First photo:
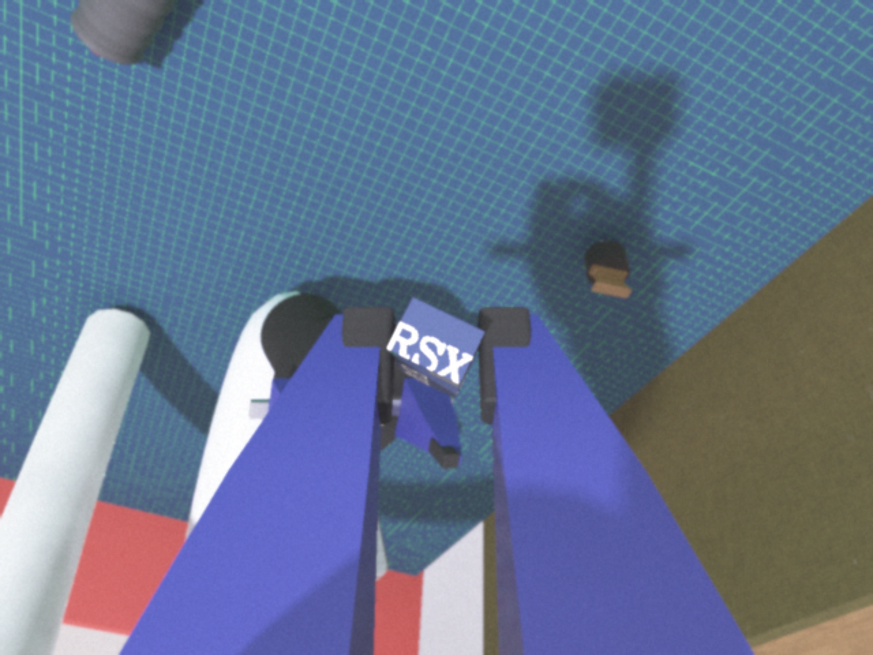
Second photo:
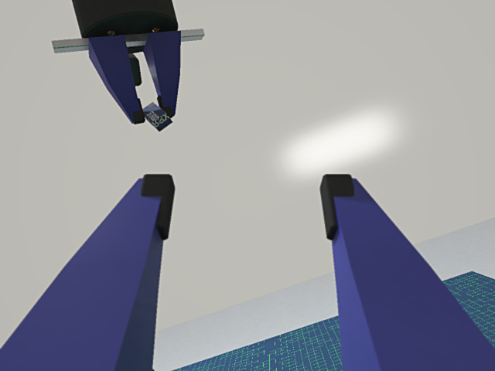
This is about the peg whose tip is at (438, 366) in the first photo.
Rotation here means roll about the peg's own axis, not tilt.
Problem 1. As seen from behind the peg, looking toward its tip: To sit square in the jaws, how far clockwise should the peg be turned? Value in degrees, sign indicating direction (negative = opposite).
-26
